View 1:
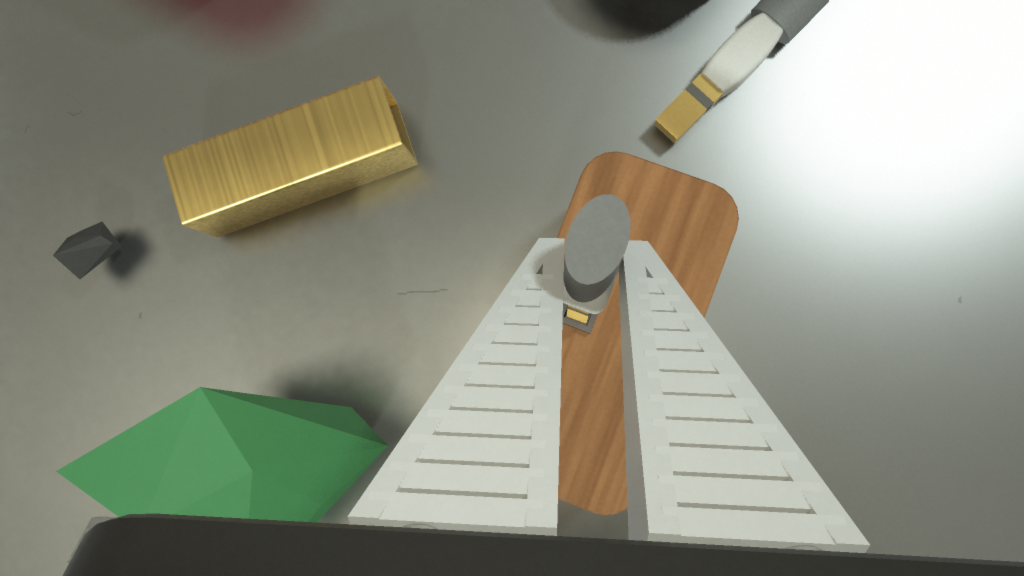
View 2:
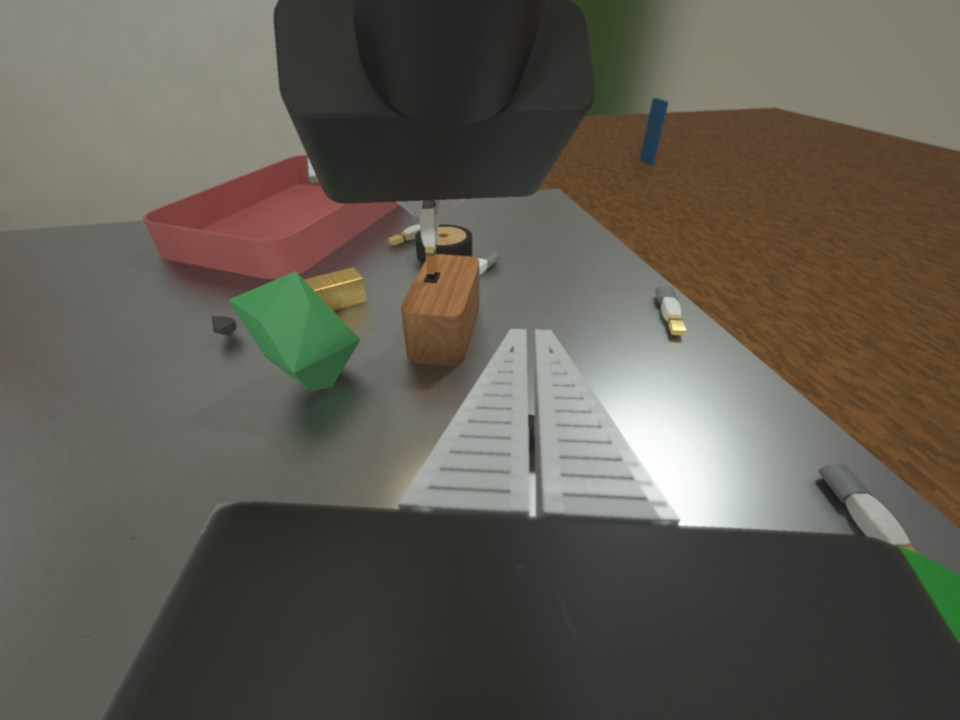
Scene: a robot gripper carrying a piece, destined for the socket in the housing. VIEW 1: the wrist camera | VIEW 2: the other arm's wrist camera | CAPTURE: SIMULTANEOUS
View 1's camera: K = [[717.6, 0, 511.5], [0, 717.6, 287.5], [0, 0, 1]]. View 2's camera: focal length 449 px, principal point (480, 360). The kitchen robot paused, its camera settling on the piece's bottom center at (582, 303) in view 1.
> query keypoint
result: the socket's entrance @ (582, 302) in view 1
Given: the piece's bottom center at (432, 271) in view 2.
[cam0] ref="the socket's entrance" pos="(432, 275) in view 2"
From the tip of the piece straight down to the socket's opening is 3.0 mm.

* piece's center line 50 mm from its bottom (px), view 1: (595, 247)
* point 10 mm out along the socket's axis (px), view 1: (583, 298)
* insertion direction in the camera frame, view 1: [0.08, 0.09, 0.99]
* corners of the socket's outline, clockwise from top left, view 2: (429, 272), (438, 272), (434, 279), (426, 278)
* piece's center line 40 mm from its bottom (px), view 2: (428, 205)
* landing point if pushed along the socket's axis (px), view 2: (432, 276)
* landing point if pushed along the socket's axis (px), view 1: (582, 304)
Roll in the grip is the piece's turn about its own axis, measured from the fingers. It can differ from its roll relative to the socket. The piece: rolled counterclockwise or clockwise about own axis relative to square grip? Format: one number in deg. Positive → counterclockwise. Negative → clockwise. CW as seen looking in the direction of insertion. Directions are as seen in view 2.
-19
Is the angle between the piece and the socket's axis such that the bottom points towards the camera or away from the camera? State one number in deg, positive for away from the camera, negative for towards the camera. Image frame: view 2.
-5
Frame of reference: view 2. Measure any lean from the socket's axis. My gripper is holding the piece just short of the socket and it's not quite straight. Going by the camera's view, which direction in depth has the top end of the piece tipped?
Away from the camera
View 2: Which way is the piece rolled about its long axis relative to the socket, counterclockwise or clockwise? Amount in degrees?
0 degrees
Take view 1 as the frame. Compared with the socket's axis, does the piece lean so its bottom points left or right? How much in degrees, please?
left, 1 degree
